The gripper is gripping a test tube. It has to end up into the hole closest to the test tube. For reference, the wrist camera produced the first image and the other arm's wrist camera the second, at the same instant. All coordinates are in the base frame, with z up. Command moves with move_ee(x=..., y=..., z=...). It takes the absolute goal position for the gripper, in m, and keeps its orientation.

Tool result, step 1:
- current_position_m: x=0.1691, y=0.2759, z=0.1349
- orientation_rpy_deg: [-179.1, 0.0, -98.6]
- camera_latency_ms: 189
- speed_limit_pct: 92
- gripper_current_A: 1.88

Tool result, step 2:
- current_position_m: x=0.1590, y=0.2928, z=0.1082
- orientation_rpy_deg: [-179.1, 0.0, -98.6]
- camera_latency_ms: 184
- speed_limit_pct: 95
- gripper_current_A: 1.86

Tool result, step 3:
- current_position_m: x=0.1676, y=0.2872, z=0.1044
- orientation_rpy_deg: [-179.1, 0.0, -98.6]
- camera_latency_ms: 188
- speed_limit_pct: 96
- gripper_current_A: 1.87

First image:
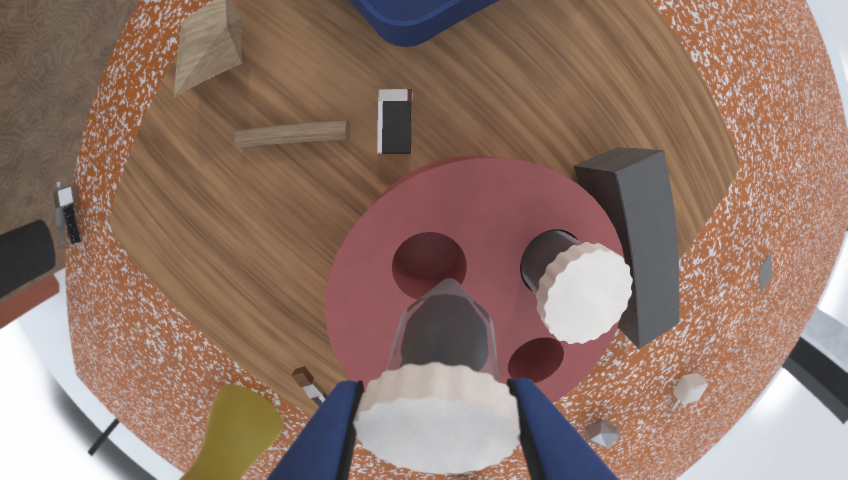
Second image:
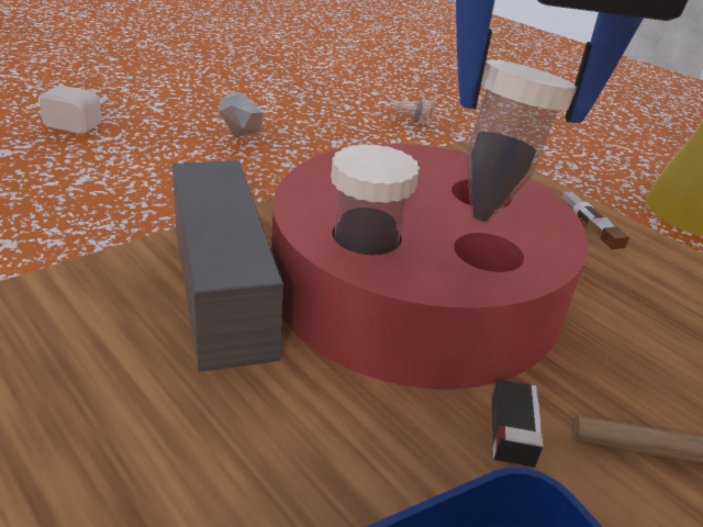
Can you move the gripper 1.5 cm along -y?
move_ee(x=0.1676, y=0.2722, z=0.1044)
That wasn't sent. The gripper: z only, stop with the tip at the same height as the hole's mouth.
move_ee(x=0.1676, y=0.2872, z=0.0902)
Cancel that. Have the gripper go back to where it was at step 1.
move_ee(x=0.1691, y=0.2759, z=0.1349)
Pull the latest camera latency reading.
188 ms
